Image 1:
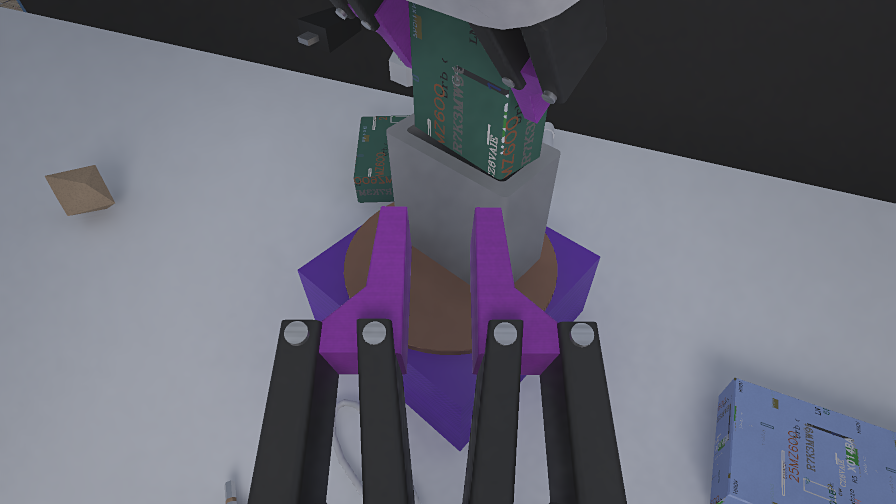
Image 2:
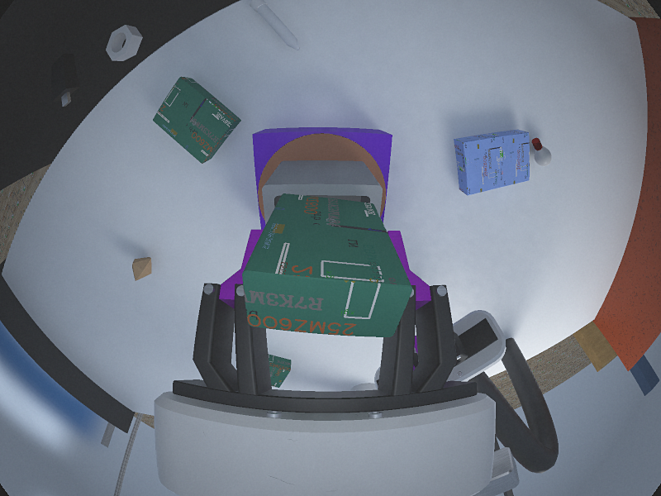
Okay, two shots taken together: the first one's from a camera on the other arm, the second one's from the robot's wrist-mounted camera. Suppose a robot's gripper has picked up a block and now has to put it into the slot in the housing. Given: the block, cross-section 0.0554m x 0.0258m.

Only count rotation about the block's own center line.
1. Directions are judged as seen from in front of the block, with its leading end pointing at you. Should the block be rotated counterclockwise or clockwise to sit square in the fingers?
Clockwise
